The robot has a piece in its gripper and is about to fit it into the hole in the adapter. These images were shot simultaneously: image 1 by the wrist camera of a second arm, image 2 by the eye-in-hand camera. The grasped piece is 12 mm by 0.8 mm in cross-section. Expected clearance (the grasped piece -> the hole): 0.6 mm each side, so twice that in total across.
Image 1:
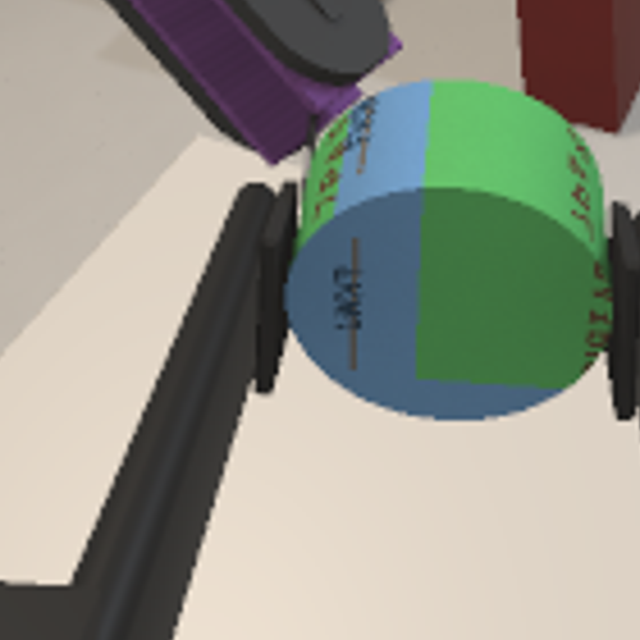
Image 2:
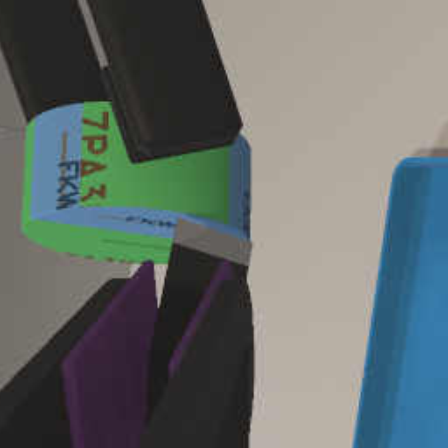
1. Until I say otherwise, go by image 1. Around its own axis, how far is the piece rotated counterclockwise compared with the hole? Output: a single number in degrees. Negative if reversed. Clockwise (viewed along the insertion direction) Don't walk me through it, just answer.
2
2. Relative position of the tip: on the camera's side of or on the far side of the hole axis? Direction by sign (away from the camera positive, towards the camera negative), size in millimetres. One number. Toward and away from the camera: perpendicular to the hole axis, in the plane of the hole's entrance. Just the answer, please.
5.3
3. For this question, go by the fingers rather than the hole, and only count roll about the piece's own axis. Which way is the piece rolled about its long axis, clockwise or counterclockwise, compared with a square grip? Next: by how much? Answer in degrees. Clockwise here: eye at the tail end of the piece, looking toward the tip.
30° clockwise
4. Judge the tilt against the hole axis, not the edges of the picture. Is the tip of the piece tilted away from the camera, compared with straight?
Yes
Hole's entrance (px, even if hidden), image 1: (486, 207)
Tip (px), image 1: (305, 204)
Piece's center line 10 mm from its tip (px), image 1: (313, 134)
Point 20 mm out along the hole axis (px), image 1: (489, 90)
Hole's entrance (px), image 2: (143, 246)
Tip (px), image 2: (215, 230)
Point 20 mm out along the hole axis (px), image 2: (140, 362)
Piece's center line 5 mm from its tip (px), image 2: (209, 261)
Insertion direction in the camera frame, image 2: [0.00, -0.99, 0.12]
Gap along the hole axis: 2.1 mm
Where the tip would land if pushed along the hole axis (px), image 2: (216, 217)
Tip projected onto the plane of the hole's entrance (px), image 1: (302, 218)
